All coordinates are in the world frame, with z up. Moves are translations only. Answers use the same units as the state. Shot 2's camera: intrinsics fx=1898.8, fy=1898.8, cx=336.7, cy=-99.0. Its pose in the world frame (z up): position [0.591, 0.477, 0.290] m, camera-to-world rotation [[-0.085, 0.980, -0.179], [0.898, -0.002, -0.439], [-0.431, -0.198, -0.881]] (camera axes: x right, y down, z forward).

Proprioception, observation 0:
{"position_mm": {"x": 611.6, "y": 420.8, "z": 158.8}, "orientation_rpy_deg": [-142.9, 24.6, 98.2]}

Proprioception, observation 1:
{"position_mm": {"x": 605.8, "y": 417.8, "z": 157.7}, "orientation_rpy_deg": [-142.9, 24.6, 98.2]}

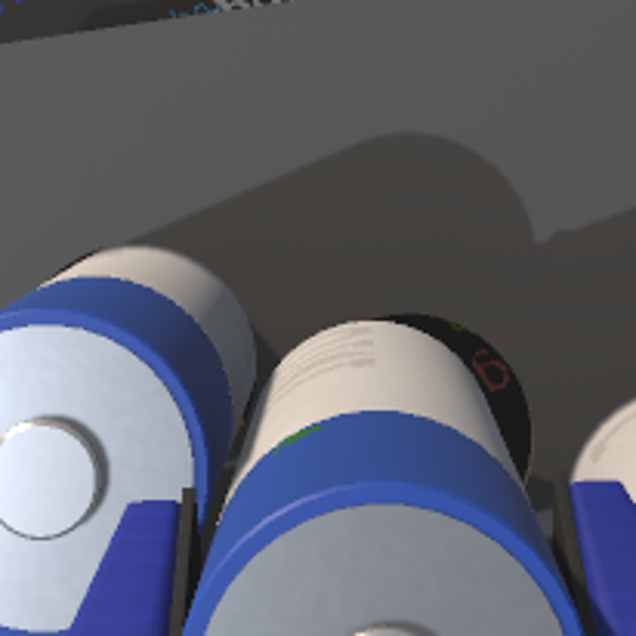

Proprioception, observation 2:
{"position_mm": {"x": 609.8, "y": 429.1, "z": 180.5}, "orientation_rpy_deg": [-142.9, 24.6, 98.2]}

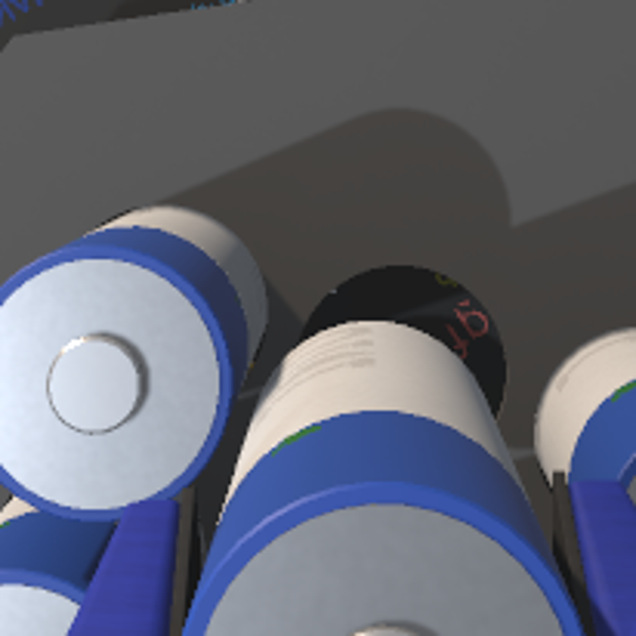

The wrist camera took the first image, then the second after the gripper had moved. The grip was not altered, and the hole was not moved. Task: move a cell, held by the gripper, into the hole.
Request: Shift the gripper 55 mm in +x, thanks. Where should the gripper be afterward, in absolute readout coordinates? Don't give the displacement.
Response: {"x": 664.8, "y": 429.1, "z": 180.5}
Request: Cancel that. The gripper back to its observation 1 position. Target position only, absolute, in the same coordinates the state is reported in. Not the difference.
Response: {"x": 605.8, "y": 417.8, "z": 157.7}
